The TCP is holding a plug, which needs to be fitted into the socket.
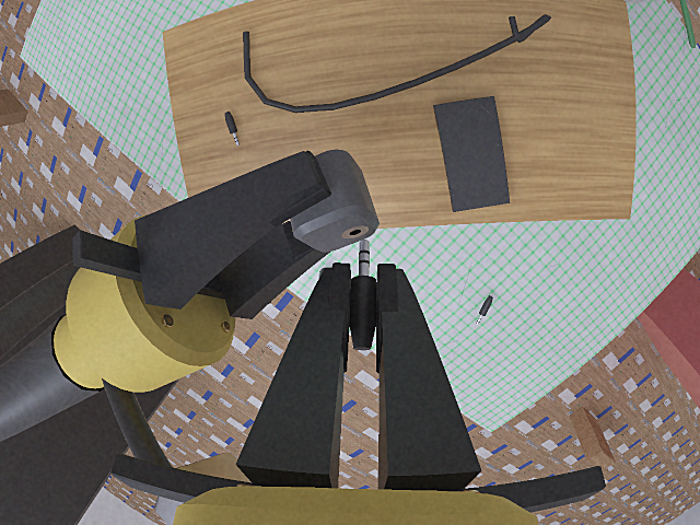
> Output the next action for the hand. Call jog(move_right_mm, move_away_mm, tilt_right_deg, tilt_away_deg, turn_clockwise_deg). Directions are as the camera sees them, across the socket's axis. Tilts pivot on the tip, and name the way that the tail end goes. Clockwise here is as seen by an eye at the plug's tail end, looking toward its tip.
jog(-2.1, -3.2, 16, 8, 0)

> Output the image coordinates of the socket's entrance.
(355, 232)

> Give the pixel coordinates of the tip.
(364, 241)

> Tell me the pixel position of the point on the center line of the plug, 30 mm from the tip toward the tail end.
(362, 328)

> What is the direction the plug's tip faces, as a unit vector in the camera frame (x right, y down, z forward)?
[0.03, -0.91, 0.40]

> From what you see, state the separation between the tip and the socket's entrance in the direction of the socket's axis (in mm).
2.7 mm

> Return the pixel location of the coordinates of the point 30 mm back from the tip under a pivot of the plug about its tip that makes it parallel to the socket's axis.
(390, 326)

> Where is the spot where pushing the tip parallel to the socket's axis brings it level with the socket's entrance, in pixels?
(362, 233)

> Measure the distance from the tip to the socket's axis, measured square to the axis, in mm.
3.8 mm
